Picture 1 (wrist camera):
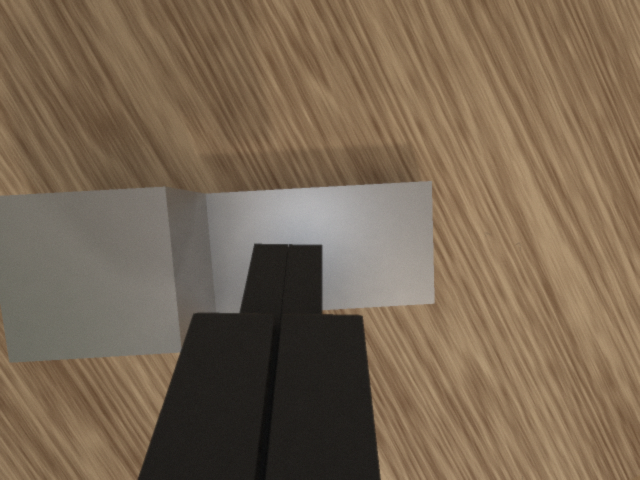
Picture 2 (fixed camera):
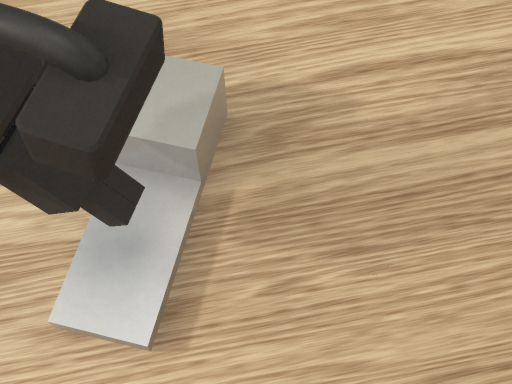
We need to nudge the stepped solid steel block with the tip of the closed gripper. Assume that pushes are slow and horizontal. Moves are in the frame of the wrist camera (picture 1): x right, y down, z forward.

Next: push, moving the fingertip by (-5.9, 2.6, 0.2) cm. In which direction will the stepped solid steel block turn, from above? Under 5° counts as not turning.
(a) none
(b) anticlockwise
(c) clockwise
c

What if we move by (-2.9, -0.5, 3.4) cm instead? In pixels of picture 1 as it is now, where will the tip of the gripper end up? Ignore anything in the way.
(237, 244)

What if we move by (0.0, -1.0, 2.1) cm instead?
(294, 234)
